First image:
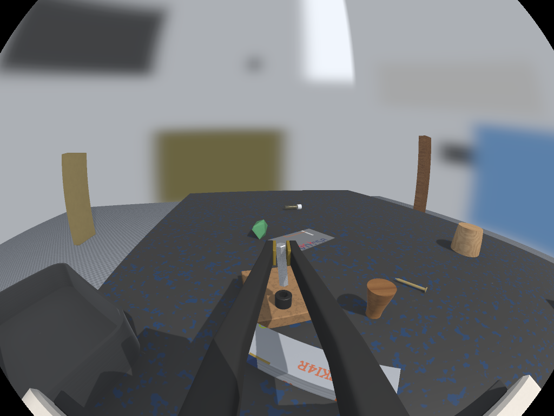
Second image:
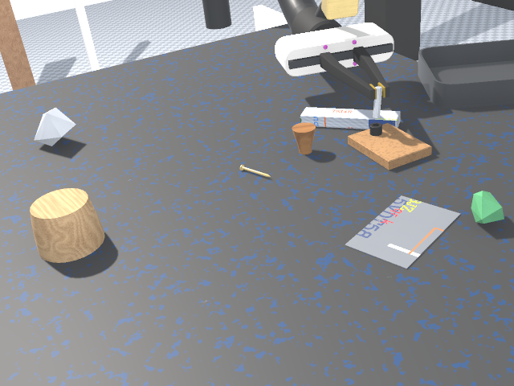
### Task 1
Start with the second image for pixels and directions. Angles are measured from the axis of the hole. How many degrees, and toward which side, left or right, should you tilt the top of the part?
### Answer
5 degrees, left
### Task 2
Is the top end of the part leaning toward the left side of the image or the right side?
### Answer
Right side
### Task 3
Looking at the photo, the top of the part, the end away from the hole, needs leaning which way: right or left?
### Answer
left
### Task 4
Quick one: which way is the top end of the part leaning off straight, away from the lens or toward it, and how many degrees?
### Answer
Away from the lens, 3°
